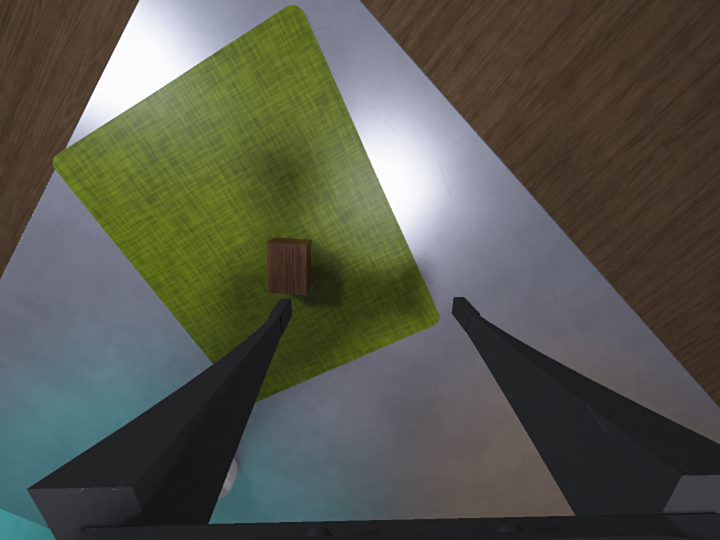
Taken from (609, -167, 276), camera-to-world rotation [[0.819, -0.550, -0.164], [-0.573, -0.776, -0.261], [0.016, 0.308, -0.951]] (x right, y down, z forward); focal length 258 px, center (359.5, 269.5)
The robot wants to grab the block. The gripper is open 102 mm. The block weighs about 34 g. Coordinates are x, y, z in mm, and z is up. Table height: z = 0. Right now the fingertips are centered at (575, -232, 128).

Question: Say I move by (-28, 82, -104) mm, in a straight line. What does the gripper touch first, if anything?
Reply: Nothing

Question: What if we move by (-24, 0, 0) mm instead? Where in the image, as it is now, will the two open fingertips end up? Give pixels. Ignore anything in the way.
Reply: (263, 326) and (420, 324)

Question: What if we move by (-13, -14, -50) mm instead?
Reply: (304, 301) and (425, 300)

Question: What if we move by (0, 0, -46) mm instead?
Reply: (305, 282) and (431, 280)

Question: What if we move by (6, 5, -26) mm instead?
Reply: (301, 281) and (442, 280)
